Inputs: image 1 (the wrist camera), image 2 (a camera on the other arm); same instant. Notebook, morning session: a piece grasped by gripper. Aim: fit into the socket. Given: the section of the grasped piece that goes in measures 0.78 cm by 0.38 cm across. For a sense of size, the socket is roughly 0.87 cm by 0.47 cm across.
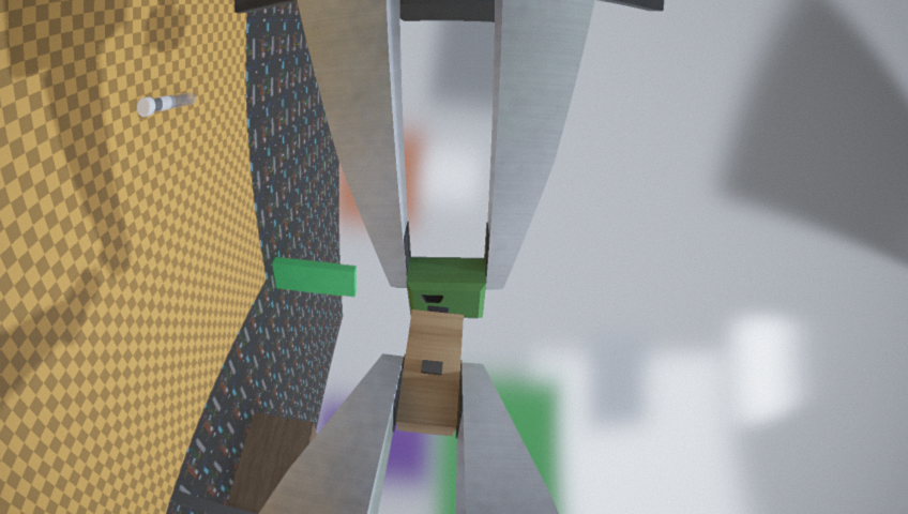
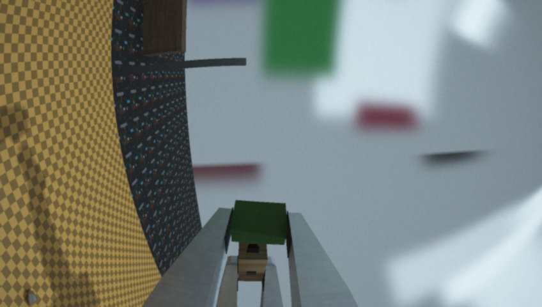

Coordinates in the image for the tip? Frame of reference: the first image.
[438, 308]
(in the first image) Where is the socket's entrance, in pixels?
[432, 299]
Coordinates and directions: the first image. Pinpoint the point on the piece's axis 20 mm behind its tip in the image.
[432, 359]
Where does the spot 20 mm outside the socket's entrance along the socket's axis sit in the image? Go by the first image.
[429, 342]
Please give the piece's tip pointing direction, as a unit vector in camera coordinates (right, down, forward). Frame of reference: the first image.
[0.08, -0.78, 0.62]
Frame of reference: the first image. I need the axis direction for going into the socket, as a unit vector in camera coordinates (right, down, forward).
[0.03, -0.68, 0.73]
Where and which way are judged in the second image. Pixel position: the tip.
[253, 246]
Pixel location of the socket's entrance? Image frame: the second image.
[249, 236]
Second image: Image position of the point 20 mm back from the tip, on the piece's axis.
[251, 260]
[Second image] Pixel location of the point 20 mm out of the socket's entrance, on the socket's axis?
[249, 255]
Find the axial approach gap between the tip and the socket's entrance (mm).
6.6
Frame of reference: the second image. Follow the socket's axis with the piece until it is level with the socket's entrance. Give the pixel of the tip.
[253, 239]
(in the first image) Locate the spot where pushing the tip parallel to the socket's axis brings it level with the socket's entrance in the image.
[438, 295]
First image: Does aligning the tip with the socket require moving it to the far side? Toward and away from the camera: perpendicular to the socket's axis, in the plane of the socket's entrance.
Yes
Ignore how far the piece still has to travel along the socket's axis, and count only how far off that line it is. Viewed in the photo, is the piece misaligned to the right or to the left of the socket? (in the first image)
Right
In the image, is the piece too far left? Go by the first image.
No
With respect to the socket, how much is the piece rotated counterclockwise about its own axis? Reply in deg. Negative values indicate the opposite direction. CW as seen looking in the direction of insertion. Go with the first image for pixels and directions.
-5.3
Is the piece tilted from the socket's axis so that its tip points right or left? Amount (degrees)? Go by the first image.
2.0° right
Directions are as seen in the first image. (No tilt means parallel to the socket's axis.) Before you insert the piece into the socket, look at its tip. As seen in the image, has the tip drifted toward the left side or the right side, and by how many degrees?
The right side, 2.0 degrees
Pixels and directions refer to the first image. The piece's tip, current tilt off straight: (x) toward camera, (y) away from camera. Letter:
x
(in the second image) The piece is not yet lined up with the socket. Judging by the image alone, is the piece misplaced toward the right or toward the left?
Toward the right
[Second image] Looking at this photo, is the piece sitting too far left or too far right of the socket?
It's sitting too far right.
